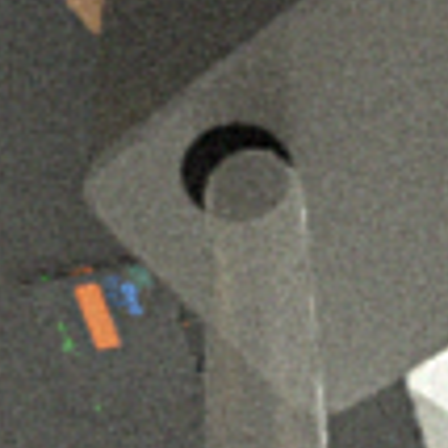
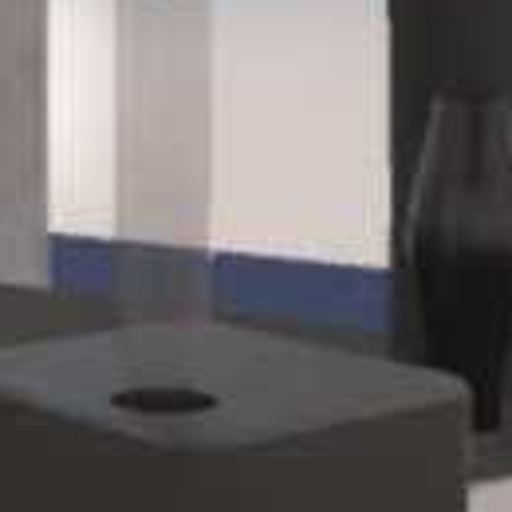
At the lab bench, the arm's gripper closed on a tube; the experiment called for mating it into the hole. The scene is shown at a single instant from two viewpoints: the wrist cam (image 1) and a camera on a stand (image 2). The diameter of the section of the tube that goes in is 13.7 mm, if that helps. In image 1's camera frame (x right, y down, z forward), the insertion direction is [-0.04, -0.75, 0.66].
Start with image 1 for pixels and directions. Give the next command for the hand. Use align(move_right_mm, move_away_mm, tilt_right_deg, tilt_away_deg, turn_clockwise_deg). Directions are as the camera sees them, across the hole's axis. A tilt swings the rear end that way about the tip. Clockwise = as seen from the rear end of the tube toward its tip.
align(-2.3, 0.0, 0, 0, 0)
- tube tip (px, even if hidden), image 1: (252, 174)
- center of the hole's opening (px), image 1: (236, 173)
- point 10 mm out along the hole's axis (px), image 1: (238, 214)
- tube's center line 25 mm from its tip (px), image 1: (258, 282)
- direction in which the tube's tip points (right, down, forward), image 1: [-0.04, -0.75, 0.66]
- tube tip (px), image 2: (162, 393)
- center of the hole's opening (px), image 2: (164, 400)
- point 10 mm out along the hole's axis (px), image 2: (164, 333)
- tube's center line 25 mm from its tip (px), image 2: (162, 225)
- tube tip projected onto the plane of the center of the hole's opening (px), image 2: (162, 397)
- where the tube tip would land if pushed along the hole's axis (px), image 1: (252, 172)
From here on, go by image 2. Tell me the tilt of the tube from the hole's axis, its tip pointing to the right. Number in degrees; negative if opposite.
0
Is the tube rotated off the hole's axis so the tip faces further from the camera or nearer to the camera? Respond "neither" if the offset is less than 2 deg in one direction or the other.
neither
